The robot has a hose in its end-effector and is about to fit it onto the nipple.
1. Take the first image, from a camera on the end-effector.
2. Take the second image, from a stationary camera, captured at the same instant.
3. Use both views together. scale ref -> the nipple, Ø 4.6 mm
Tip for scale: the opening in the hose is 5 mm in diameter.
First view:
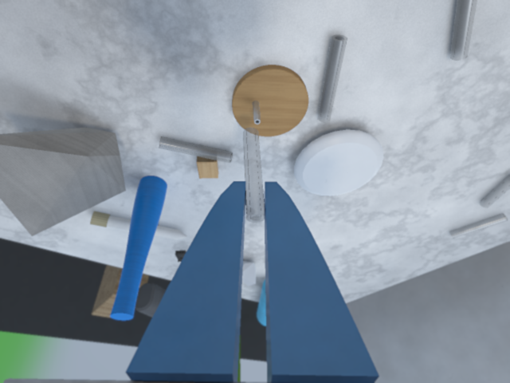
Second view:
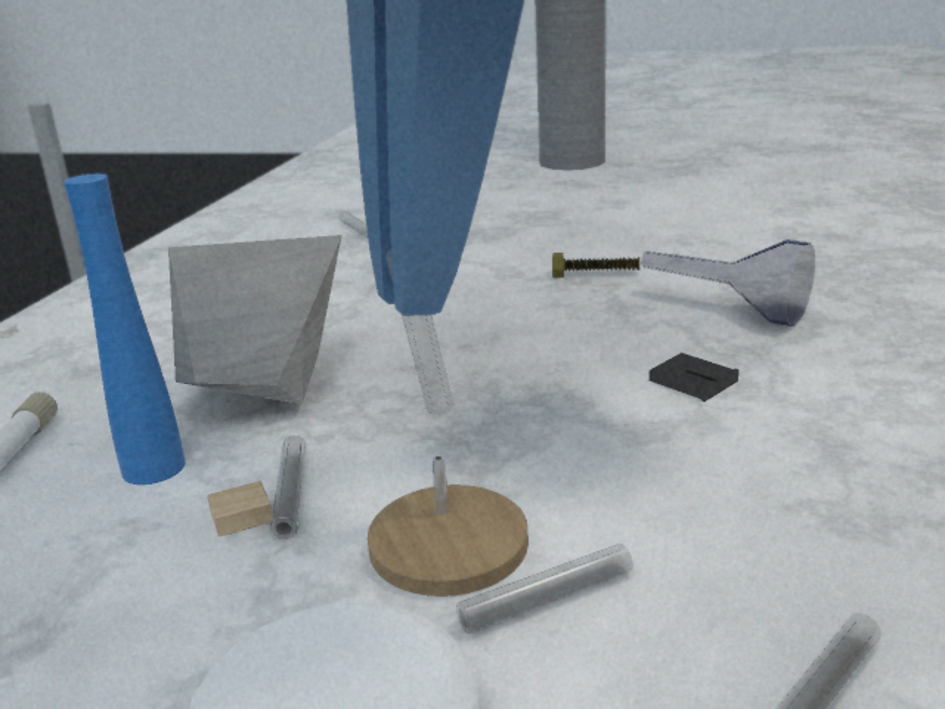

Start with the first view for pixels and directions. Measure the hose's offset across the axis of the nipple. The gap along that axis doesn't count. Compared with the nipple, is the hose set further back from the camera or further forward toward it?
Further forward
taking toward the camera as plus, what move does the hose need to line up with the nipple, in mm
-4.1 mm
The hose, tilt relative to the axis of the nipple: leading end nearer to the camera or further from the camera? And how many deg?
Nearer, 9 degrees
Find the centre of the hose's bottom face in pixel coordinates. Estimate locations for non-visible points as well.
(250, 132)
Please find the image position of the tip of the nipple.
(257, 121)
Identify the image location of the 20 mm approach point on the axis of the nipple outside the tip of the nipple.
(259, 143)
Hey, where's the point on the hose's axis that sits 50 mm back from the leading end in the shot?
(255, 210)
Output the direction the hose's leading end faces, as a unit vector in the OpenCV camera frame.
[-0.05, -0.85, 0.52]
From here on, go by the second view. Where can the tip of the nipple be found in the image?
(438, 458)
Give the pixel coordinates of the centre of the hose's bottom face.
(440, 407)
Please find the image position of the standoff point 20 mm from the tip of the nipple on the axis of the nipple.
(433, 402)
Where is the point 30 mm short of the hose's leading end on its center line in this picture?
(419, 324)
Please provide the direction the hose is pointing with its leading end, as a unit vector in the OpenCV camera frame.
[0.20, 0.86, 0.48]
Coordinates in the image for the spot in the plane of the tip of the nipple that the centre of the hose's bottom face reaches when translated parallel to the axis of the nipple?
(443, 448)
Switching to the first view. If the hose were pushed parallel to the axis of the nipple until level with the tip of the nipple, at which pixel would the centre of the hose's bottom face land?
(249, 116)
